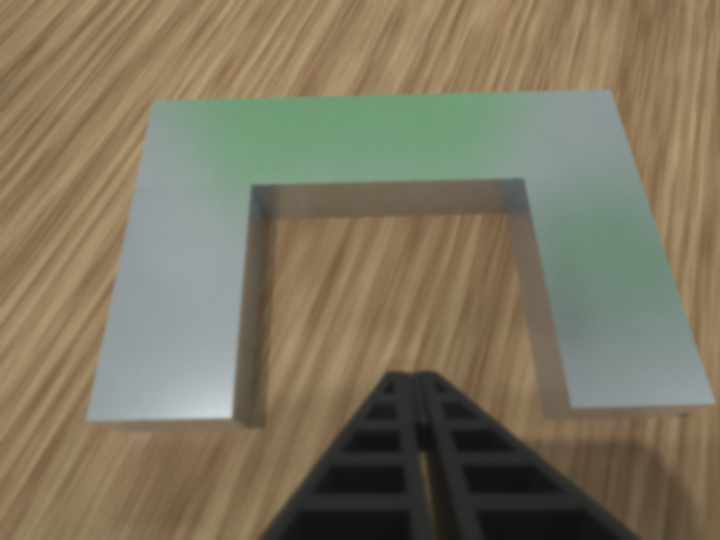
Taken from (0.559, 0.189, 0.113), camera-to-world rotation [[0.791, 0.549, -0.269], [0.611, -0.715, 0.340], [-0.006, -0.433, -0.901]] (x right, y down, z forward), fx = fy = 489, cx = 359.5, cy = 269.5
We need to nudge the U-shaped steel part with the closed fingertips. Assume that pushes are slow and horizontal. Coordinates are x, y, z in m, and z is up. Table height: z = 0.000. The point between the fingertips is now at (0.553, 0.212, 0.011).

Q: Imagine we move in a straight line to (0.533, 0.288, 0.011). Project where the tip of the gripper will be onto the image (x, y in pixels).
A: (512, 120)

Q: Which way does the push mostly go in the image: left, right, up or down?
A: up

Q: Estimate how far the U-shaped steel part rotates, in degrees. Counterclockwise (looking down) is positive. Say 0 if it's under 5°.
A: 18

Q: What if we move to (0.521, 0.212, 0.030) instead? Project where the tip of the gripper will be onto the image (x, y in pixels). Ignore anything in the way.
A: (282, 260)

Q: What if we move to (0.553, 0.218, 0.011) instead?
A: (427, 363)

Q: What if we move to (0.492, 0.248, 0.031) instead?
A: (293, 79)

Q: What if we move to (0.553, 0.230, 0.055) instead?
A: (516, 216)

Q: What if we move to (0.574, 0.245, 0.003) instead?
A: (565, 336)
